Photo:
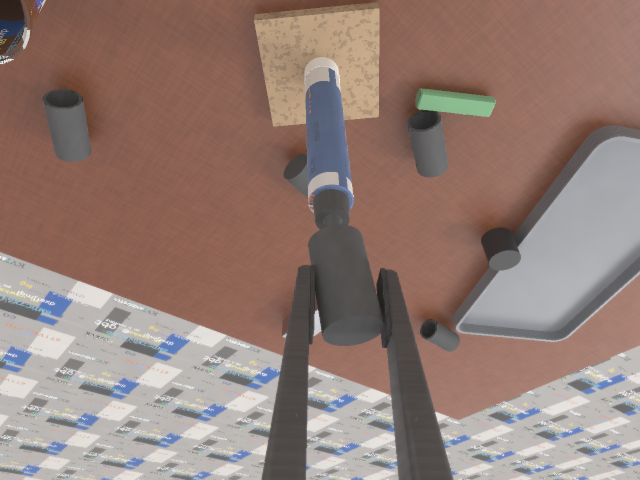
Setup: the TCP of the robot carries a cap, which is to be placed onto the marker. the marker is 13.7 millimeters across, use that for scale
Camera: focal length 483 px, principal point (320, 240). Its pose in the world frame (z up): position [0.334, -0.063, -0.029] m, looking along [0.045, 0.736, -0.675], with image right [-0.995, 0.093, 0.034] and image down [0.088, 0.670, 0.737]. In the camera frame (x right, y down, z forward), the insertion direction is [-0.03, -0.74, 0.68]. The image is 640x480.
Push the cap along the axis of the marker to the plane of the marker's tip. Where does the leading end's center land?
(334, 228)
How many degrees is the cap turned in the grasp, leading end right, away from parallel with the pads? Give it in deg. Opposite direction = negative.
-9
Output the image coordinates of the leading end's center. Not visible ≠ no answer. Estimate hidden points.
(335, 241)
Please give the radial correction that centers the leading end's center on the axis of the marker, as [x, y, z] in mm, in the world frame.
[0.5, 2.4, 0.0]
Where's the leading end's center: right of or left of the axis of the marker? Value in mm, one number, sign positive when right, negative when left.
0
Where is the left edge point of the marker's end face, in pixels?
(327, 233)
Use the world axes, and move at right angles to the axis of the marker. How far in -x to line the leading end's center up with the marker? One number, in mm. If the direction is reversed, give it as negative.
-1
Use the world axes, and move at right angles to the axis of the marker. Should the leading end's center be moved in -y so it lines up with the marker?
no
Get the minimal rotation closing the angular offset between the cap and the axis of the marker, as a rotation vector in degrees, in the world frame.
[5, 6, 0]
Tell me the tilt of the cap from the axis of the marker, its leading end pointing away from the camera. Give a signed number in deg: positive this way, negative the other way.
-5
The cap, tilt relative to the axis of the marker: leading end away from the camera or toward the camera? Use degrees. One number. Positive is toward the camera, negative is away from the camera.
+5
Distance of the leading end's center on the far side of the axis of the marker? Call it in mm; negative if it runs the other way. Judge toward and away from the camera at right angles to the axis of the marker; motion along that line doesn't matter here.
-2
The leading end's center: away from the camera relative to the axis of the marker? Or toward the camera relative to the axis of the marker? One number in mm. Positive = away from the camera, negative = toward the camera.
-2
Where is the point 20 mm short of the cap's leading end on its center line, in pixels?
(345, 291)
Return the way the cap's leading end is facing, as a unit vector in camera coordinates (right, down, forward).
[-0.14, -0.78, 0.61]
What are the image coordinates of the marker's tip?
(333, 233)
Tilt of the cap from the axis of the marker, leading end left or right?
left
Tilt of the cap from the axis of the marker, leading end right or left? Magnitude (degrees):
6° left
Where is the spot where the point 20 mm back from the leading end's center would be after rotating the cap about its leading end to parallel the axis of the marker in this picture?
(338, 289)
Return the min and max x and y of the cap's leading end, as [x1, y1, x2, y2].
[308, 223, 362, 257]
